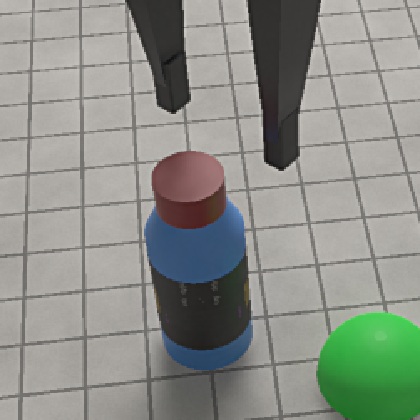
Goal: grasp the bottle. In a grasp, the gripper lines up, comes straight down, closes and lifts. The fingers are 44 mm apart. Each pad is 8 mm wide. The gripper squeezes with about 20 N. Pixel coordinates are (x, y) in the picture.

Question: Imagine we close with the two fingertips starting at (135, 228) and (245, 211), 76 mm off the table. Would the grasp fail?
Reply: No.
